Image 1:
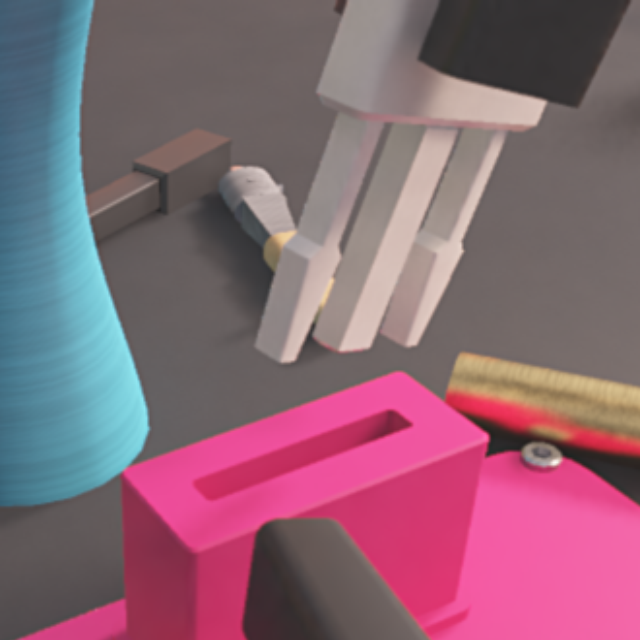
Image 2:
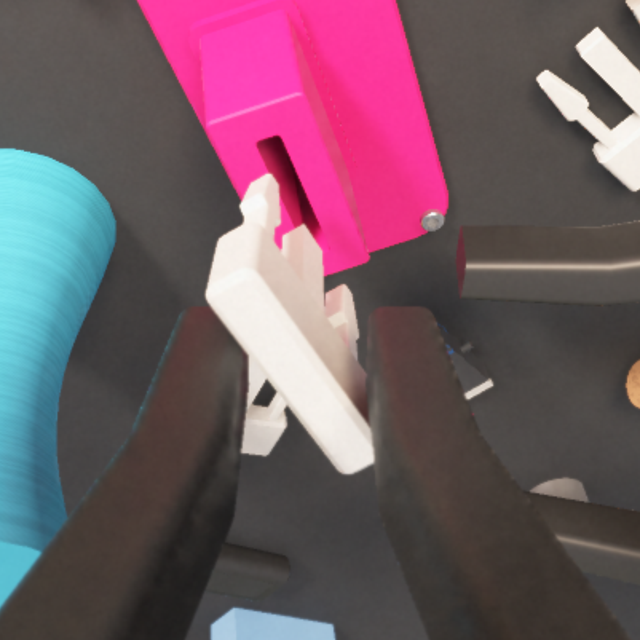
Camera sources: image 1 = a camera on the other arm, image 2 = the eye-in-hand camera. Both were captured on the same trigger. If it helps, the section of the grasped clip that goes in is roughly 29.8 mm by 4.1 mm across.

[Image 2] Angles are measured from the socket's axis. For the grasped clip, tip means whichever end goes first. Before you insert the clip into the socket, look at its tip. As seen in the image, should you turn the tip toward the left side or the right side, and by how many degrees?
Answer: The left side, 4 degrees
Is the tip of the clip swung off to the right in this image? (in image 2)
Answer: Yes.
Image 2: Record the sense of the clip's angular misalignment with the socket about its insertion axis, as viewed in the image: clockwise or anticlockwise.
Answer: anticlockwise
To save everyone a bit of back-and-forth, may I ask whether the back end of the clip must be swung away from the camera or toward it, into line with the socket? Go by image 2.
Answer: Away
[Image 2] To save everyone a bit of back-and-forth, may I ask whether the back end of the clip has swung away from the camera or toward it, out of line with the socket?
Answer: Toward
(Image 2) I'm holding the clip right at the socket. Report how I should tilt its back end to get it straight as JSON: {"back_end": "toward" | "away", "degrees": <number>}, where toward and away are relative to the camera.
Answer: {"back_end": "away", "degrees": 20}
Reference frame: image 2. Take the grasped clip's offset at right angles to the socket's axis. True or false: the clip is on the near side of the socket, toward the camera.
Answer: True
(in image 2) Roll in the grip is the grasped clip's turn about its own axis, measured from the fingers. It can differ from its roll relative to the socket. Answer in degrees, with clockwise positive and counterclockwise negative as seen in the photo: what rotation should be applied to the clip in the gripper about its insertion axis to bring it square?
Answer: +32°
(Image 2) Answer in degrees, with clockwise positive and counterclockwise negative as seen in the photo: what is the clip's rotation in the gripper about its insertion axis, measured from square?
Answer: -32°
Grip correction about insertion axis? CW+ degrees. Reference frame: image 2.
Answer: +32°
